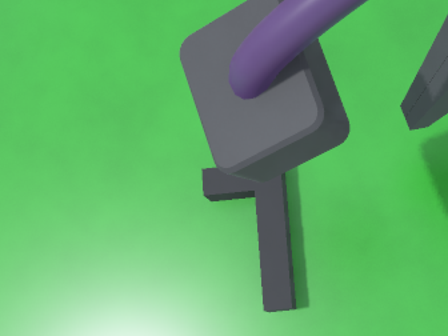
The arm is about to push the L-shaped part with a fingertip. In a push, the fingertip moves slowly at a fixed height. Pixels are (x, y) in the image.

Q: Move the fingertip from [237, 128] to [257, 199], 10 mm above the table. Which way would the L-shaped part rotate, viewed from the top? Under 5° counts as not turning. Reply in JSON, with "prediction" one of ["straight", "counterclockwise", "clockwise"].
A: {"prediction": "straight"}
